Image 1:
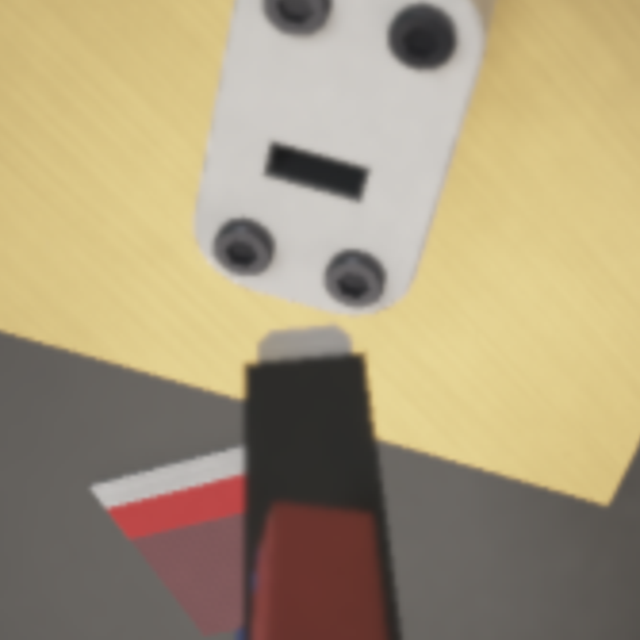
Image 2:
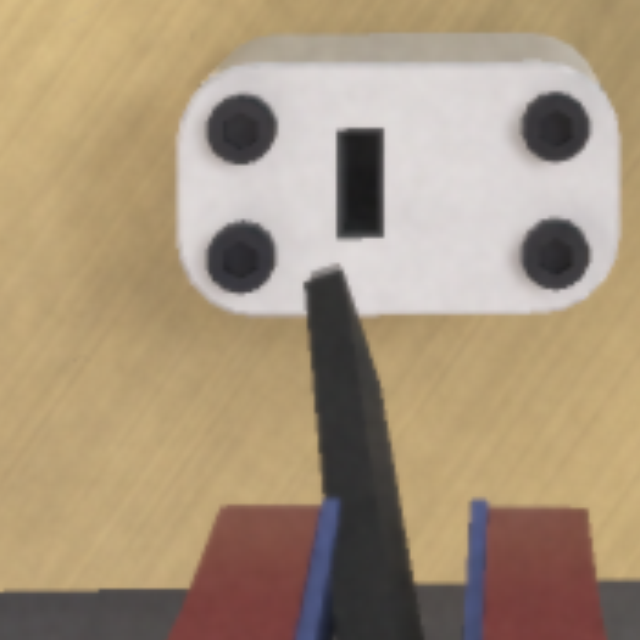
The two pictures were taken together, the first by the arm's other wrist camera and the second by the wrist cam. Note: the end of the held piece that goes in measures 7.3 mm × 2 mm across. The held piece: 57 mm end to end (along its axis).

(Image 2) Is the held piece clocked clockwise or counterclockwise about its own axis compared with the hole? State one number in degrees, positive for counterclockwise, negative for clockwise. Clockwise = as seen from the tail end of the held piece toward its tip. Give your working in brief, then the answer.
Across its tip, its midline runs from (327, 300) to (347, 294)
Matched to the hole, that would run from (327, 298) to (347, 296)
So it's rolled about 17° counterclockwise
=> 17

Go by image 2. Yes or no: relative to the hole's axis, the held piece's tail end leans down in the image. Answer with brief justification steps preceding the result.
Tip at (337, 297)
30 mm back along its center line: (373, 568)
If it were straight, that would be at (303, 457)
The difference has a component of 119.6 px down in the image
At about 18.57 px/mm, that's 119.6 / 18.57 = 6.4 mm
Its tail end leans asin(6.4 / 30) = 12° that way, so its tip points up in the image
=> Yes

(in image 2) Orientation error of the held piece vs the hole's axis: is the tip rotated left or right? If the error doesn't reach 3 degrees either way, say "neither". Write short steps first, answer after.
Tip at (337, 297)
30 mm back along its center line: (373, 568)
If it were straight, that would be at (303, 457)
The difference has a component of 69.3 px right
At about 18.66 px/mm, that's 69.3 / 18.66 = 3.7 mm
Its tail end leans asin(3.7 / 30) = 7° that way, so its tip points left
=> Left

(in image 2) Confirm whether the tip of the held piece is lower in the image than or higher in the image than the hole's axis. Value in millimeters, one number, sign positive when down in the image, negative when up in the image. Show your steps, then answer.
Tip at (337, 297), hole at (360, 183)
Gap along the axis ≈ 21.3 mm
Pushed straight in, it lands at (353, 224)
Its miss has a component of 40.6 px down in the image
Scale that way ≈ 12.03 px/mm
Offset = 40.6 / 12.03 = 3.4 mm
=> 3.4

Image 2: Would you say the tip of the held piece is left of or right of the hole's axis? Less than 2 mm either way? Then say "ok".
ok
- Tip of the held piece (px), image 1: (303, 334)
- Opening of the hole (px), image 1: (316, 172)
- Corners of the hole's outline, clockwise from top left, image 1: (274, 145), (365, 170), (357, 198), (268, 173)
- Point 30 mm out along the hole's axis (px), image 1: (236, 389)
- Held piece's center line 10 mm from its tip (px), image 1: (308, 412)
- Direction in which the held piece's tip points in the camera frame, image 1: [-0.03, -0.63, 0.78]
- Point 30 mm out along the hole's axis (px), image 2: (338, 283)
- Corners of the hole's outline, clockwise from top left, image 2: (342, 134), (379, 133), (378, 233), (341, 233)
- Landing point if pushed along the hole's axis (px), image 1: (351, 187)

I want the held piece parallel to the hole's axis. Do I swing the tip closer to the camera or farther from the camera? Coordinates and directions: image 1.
Closer

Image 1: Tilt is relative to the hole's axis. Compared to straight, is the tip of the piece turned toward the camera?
No
